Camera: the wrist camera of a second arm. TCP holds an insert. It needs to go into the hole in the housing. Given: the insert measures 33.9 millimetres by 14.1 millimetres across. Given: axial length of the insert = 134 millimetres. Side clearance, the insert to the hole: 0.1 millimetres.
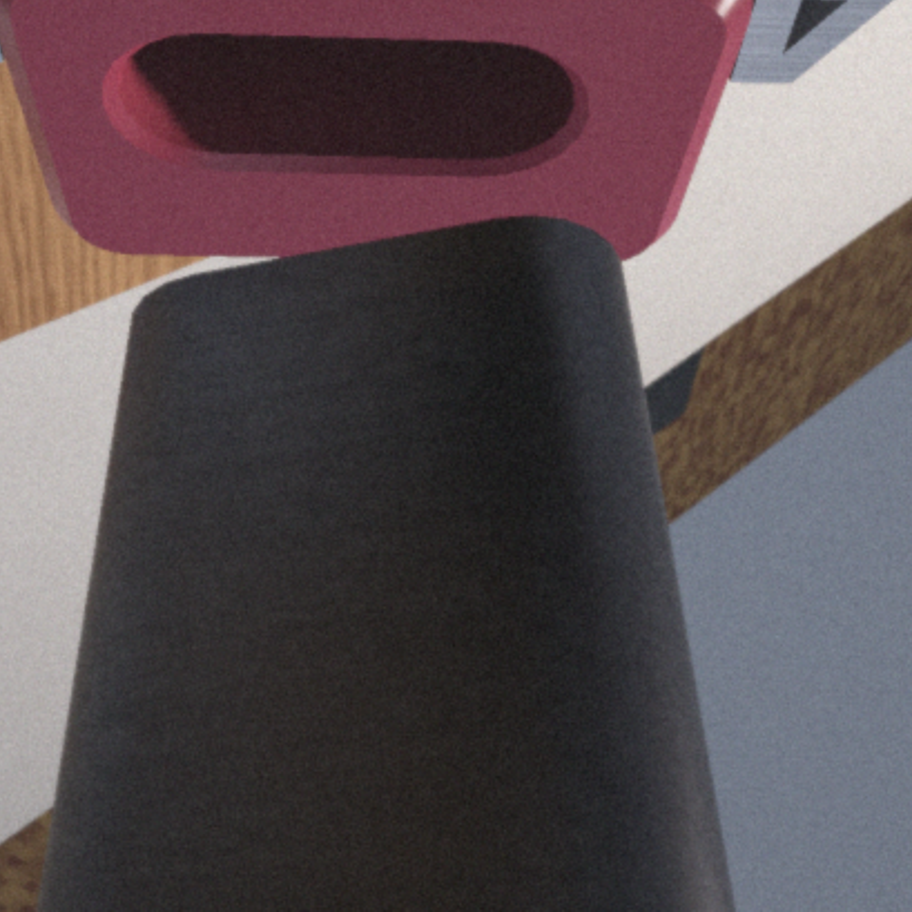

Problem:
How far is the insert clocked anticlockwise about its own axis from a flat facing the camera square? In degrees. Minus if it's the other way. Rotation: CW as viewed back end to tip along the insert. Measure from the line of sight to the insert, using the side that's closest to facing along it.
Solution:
15.9

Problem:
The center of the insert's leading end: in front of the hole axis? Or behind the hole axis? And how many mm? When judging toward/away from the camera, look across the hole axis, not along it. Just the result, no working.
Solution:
behind, 1 mm

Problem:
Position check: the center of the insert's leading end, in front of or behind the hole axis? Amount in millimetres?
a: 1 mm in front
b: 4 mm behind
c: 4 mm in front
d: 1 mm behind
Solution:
d

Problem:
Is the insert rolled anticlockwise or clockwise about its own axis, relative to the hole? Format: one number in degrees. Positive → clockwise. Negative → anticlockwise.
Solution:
-17.1

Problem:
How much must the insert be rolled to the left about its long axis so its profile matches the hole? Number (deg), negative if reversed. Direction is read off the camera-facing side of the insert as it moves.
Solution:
-17.1

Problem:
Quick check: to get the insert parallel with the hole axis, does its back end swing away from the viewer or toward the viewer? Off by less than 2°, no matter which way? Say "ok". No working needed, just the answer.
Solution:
away

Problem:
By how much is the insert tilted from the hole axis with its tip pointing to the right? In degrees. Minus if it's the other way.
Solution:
-1.0

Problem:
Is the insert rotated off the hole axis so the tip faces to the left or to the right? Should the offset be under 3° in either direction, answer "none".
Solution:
none
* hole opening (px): (347, 110)
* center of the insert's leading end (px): (372, 308)
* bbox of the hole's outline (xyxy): [116, 43, 575, 169]
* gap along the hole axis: 16 mm
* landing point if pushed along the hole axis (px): (376, 122)
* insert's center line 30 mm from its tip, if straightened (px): (362, 809)
